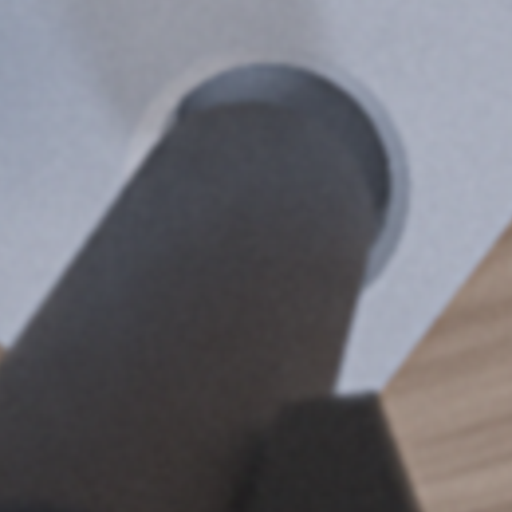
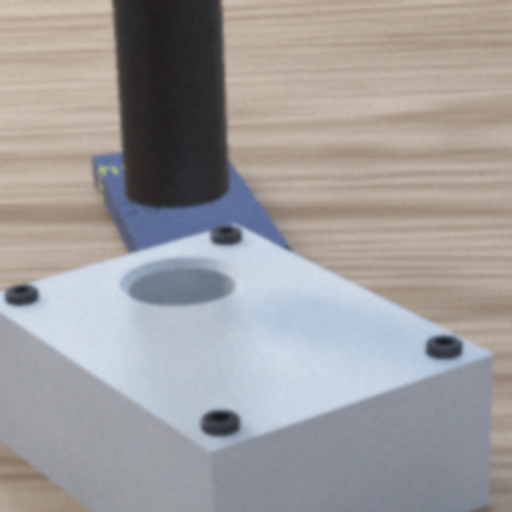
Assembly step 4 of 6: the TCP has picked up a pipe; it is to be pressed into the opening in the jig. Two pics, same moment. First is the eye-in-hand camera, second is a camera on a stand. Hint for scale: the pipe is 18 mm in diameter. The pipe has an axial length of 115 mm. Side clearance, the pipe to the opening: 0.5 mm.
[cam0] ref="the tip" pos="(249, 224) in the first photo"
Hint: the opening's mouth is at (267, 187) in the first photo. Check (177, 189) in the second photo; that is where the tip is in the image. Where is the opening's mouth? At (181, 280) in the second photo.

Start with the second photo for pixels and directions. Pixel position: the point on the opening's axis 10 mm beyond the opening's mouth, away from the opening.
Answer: (178, 226)
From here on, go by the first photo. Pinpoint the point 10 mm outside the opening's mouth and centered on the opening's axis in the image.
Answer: (257, 209)
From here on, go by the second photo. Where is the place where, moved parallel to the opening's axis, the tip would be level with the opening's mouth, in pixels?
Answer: (182, 280)
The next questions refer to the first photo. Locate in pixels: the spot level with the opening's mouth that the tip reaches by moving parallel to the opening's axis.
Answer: (266, 187)
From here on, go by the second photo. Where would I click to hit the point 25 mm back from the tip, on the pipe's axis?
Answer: (169, 44)
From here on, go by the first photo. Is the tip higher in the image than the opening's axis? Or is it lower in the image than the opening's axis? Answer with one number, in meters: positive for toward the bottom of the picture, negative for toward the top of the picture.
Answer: 0.0000
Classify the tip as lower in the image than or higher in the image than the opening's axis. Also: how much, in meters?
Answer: 0.0000 m
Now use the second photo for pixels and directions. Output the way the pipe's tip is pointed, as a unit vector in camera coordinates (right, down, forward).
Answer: [0.06, 0.87, 0.50]
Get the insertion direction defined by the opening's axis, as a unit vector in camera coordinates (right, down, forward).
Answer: [0.06, 0.86, 0.50]
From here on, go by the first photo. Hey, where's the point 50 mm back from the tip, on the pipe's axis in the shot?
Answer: (180, 374)
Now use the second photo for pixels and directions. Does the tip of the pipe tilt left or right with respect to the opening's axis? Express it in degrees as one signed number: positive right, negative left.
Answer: 0
